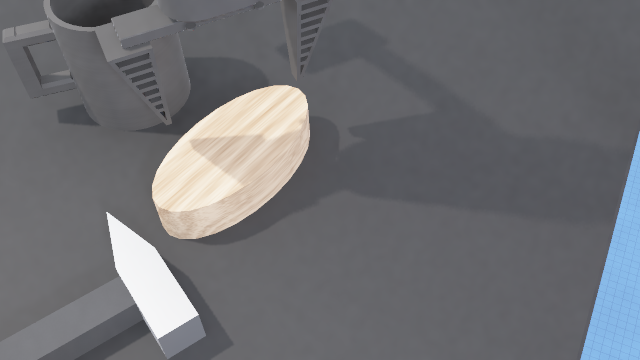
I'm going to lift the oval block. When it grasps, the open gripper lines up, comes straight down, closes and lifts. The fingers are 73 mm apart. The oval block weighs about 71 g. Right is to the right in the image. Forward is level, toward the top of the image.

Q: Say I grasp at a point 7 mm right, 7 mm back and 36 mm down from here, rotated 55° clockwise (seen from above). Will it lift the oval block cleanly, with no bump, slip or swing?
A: Yes
